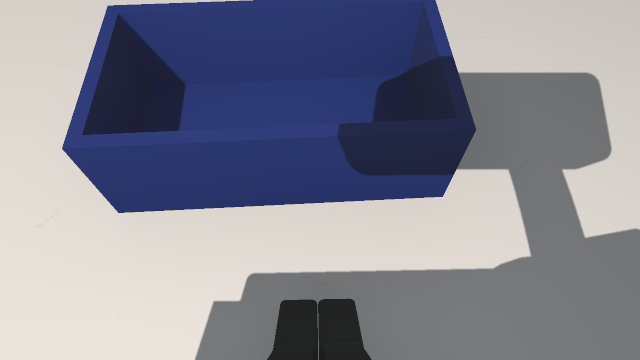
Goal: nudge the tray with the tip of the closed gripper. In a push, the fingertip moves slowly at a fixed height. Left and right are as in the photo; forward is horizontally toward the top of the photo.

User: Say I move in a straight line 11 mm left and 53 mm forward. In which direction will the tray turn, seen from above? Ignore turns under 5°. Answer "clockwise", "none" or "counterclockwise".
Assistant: none
